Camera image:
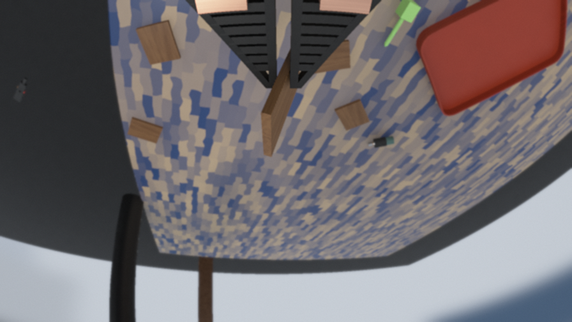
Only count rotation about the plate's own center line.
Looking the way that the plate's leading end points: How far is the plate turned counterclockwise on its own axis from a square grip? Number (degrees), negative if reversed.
-18
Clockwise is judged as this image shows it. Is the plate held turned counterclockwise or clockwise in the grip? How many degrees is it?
Clockwise, 18°
